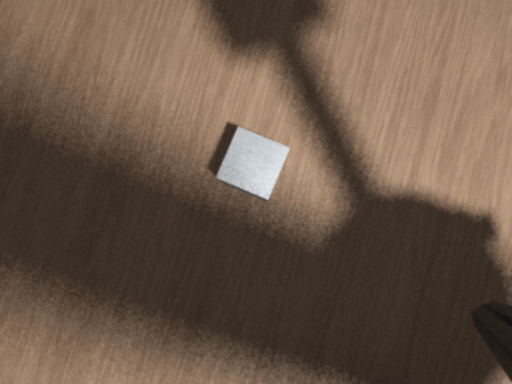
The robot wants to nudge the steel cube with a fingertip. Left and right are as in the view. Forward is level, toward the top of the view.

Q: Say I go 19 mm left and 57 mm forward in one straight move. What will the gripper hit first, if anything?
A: Nothing
